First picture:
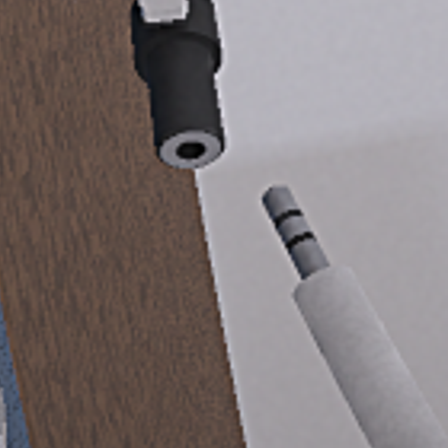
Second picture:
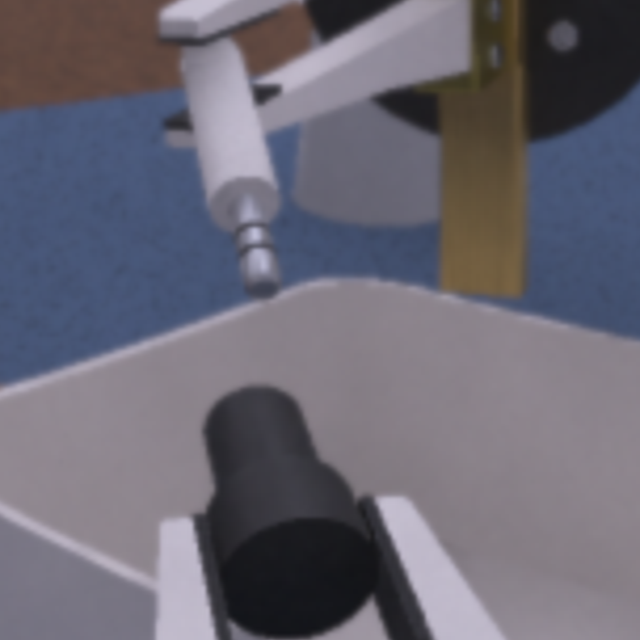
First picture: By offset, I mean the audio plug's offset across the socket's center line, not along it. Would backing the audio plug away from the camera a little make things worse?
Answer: No

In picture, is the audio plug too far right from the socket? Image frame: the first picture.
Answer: Yes

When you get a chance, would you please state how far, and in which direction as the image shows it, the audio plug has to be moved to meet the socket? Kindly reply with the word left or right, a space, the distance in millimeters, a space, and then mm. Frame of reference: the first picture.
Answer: left 8.8 mm

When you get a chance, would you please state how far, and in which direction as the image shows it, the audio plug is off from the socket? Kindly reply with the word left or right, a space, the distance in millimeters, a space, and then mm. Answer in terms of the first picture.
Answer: right 8.8 mm

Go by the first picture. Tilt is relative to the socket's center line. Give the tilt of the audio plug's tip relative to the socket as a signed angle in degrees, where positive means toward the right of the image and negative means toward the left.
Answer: -13°

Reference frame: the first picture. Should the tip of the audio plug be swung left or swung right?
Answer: It should be swung right.
